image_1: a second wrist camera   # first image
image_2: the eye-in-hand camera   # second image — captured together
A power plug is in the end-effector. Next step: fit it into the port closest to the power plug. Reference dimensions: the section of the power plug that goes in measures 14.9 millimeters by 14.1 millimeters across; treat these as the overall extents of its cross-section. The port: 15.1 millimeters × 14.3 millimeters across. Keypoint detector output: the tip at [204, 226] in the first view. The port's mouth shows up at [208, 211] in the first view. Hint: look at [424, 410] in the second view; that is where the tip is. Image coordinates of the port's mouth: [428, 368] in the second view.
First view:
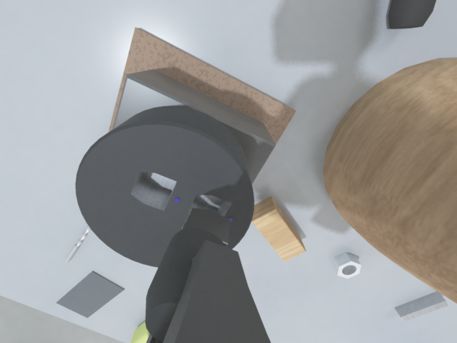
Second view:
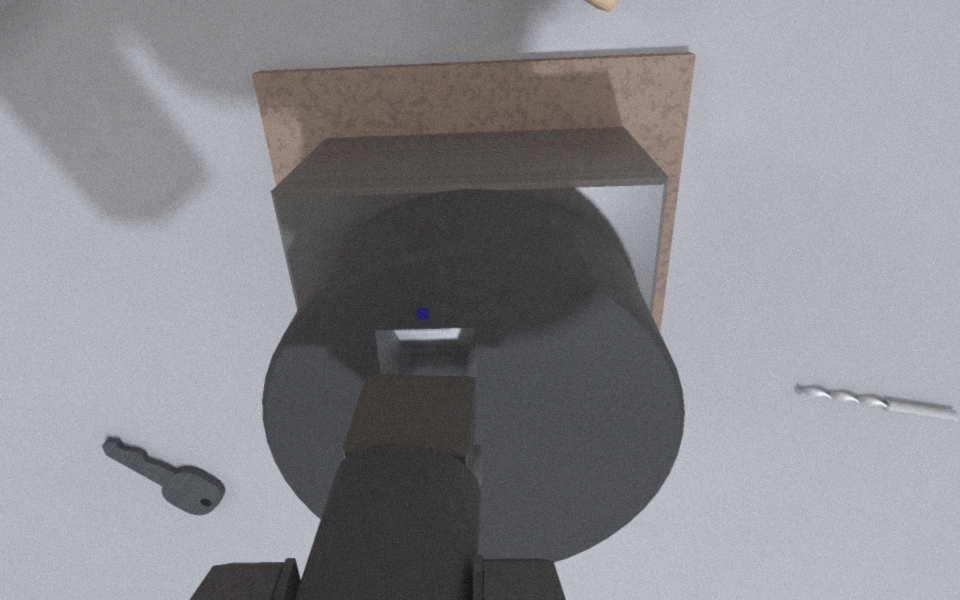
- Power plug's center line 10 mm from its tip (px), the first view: [199, 244]
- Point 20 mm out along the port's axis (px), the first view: [204, 247]
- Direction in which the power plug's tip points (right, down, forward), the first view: [0.05, -0.37, 0.93]
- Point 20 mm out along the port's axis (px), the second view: [413, 460]
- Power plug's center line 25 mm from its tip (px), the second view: [392, 579]
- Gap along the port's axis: 9 mm
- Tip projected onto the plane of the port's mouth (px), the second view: [430, 371]
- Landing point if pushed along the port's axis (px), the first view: [206, 210]
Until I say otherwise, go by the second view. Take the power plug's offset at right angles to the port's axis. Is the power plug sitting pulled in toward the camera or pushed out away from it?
Pushed out away from the camera, 1 mm.
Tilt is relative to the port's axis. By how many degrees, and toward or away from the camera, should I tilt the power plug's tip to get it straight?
6.4 degrees, away from the camera.
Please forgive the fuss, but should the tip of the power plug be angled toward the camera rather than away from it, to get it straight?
No
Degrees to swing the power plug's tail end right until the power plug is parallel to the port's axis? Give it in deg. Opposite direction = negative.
1.5
